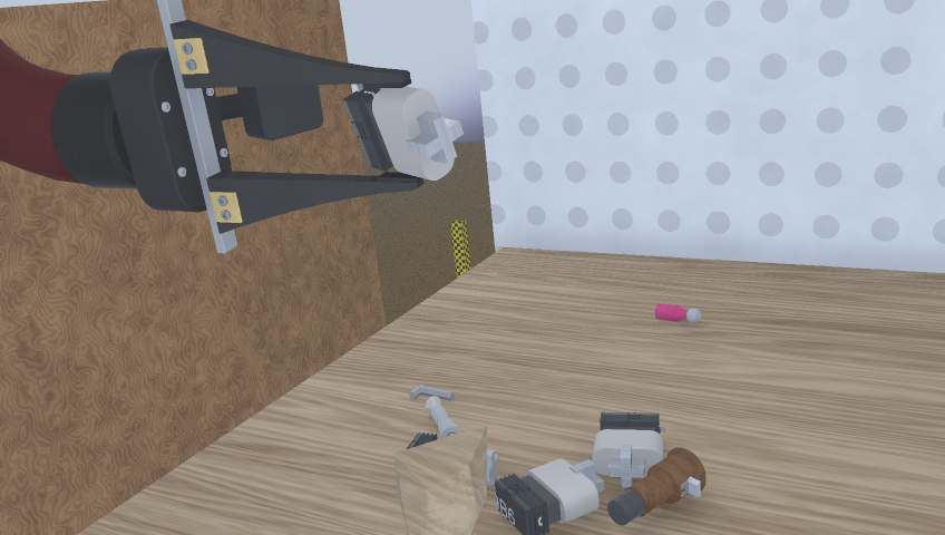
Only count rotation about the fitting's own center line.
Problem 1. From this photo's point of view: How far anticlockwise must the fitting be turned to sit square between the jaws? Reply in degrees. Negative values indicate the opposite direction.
-15.0

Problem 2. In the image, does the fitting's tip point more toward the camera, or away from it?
toward
